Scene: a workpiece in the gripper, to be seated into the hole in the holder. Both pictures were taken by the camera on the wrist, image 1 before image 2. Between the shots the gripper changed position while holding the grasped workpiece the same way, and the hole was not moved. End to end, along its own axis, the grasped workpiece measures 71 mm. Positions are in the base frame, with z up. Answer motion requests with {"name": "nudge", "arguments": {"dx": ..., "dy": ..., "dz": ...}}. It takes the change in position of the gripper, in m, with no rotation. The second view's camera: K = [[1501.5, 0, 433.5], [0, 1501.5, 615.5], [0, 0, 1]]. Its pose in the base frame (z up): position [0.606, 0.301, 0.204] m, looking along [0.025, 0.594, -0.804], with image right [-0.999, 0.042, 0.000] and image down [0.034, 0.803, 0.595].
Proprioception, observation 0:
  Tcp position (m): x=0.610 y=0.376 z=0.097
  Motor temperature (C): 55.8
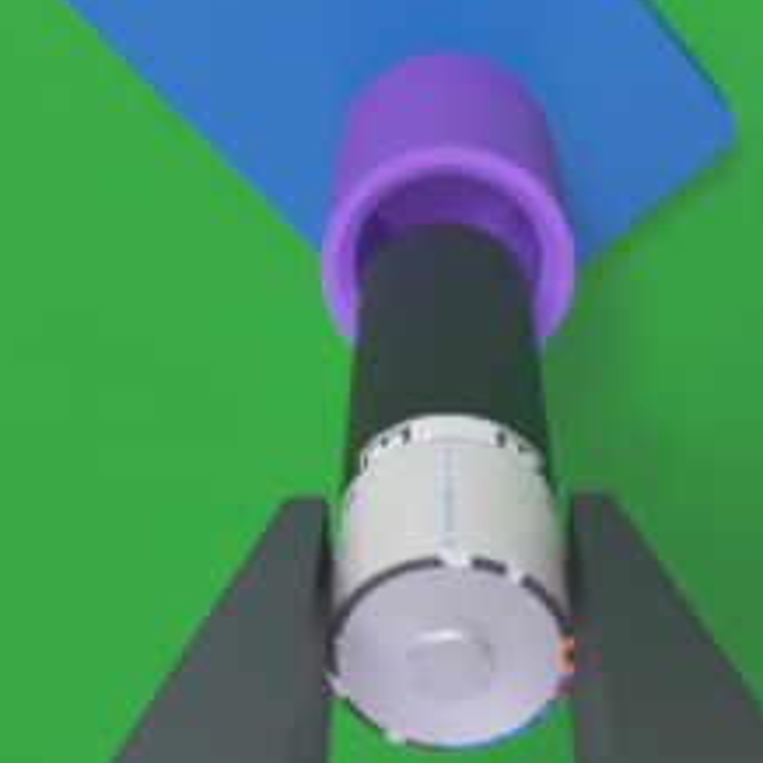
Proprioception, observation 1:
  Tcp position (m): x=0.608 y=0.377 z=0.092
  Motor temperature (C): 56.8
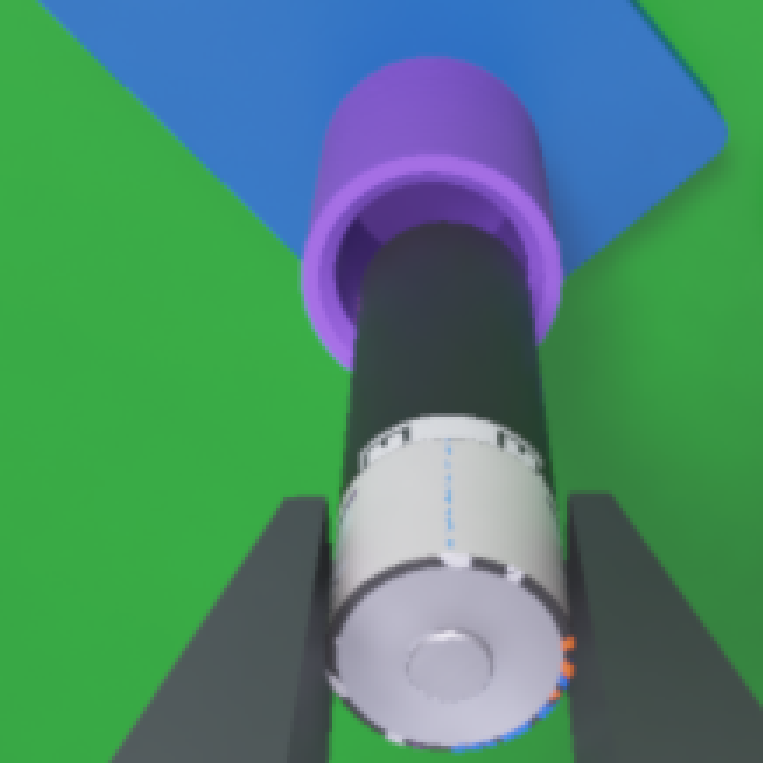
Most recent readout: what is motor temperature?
56.8 C
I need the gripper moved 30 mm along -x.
{"name": "nudge", "arguments": {"dx": -0.030, "dy": 0.000, "dz": 0.000}}
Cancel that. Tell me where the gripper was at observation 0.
x=0.610 y=0.376 z=0.097
